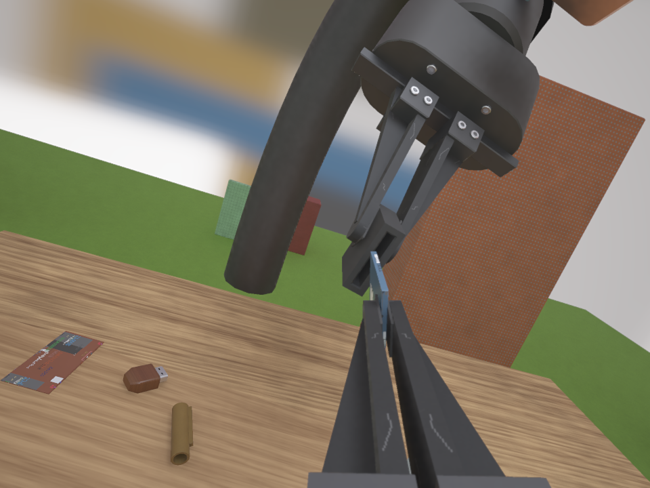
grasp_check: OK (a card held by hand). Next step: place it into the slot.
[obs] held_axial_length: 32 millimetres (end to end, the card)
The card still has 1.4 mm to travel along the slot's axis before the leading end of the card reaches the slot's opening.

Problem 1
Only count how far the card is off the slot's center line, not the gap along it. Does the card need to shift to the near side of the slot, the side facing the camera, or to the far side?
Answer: near
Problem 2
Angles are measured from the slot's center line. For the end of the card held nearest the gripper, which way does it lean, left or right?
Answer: right
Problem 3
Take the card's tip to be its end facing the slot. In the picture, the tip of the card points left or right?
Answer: left
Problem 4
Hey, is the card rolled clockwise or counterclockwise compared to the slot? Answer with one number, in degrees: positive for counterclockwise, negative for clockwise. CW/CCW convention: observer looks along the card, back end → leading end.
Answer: 31.3
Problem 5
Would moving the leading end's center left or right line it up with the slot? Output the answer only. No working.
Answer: right
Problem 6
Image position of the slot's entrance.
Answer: [373, 261]
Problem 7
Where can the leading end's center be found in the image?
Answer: [372, 279]
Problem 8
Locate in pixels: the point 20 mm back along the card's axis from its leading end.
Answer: [378, 304]
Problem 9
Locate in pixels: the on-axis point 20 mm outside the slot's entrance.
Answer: [377, 284]
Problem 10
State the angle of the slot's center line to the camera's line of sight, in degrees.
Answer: 24.0°
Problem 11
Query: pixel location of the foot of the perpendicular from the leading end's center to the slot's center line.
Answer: [373, 262]
